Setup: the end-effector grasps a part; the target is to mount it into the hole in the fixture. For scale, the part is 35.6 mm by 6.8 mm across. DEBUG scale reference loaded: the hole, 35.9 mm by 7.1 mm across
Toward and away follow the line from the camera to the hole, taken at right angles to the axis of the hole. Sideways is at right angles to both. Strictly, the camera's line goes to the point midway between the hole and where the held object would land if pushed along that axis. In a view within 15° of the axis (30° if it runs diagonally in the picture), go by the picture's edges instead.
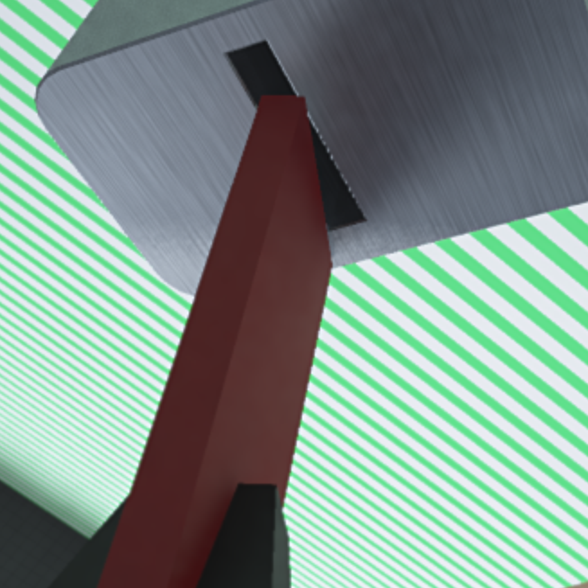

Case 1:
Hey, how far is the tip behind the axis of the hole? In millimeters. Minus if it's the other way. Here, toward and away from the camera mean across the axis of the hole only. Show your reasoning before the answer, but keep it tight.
Tip at [300, 186], hole at [299, 142]
Gap along the axis ≈ 3.0 mm
Pushed straight in, it lands at [303, 176]
Its miss has a component of 30.4 px away from the viewer
Scale that way ≈ 4.79 px/mm
Offset = 30.4 / 4.79 = 6.3 mm
=> 6.3

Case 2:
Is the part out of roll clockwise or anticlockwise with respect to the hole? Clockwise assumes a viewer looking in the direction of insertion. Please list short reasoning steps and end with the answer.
Across its tip, its midline runs from [280, 185] to [320, 186]
Matched to the hole, that would run from [282, 191] to [318, 181]
So it's rolled about 20° clockwise
=> Clockwise

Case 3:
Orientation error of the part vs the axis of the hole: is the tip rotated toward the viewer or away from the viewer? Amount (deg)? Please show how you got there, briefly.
Tip at [300, 186]
50 mm back along its center line: [242, 409]
If it were straight, that would be at [233, 399]
The difference has a component of 6.8 px away from the viewer
At about 4.8 px/mm, that's 6.8 / 4.8 = 1.4 mm
Its back end leans asin(1.4 / 50) = 2° that way, so its tip points toward the viewer
=> Toward, 2°

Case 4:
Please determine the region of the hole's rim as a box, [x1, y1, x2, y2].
[225, 41, 364, 229]

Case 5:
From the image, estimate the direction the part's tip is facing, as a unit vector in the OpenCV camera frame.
[0.00, -0.73, 0.68]

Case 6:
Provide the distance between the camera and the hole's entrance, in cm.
17.8 cm

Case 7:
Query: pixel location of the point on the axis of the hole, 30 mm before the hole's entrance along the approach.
[263, 254]

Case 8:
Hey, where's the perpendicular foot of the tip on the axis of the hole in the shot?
[296, 152]
